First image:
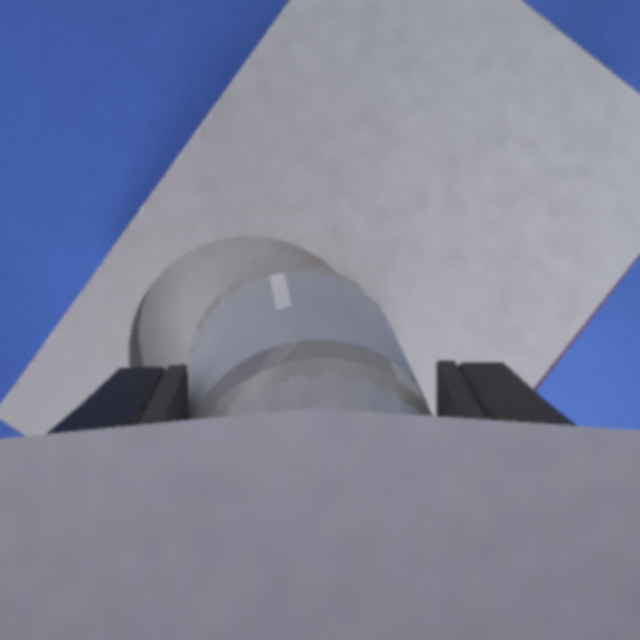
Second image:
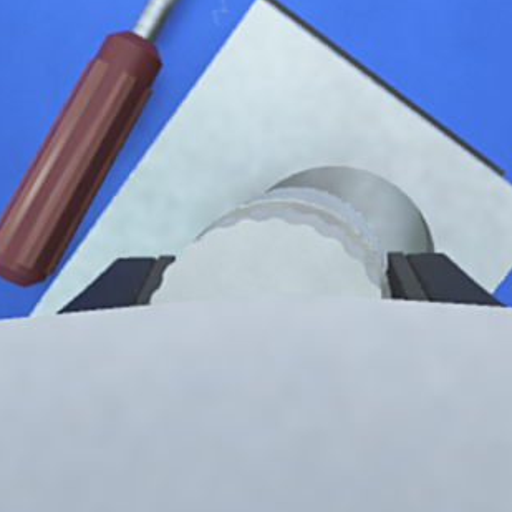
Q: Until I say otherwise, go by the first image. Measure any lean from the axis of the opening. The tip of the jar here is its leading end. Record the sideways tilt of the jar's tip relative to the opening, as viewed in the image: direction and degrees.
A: Left, 5°
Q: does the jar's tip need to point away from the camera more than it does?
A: yes
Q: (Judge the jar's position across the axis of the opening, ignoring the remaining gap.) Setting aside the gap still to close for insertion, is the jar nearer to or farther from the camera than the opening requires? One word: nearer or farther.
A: nearer
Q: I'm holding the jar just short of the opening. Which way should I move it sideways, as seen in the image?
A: Left.
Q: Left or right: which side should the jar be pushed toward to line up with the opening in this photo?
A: left
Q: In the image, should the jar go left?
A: Yes
